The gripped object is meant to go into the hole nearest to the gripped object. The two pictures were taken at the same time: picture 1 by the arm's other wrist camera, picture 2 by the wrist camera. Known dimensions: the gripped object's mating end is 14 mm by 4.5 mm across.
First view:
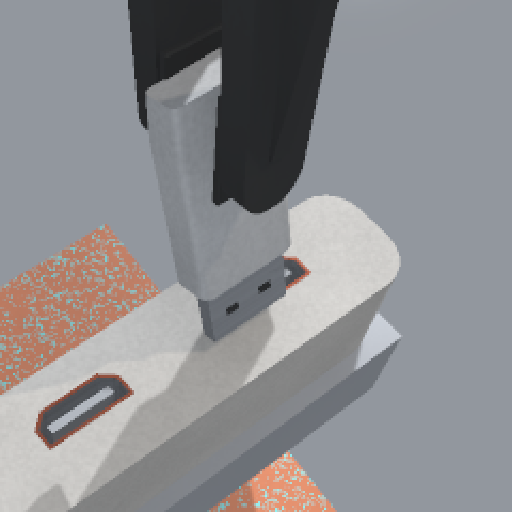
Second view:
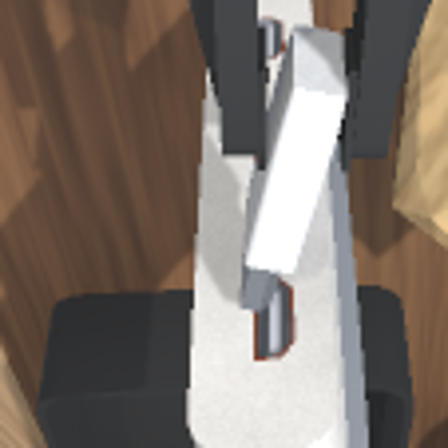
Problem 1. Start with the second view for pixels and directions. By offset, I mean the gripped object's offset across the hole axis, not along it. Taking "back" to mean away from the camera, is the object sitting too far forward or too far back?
too far back
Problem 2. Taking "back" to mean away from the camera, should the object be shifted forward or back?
forward
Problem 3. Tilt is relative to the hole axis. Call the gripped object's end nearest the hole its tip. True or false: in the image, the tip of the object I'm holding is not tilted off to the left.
False
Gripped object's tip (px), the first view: (241, 312)
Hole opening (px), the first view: (263, 284)
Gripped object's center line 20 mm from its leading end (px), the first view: (226, 200)
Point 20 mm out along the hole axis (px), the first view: (290, 195)
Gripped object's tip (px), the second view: (256, 277)
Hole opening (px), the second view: (273, 316)
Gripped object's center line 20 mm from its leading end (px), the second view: (286, 171)
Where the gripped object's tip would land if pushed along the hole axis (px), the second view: (257, 282)
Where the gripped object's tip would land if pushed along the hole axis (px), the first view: (240, 316)
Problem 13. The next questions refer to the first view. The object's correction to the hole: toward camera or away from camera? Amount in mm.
Away from camera, 6.9 mm.
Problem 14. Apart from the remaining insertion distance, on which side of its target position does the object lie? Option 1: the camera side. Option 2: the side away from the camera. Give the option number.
1
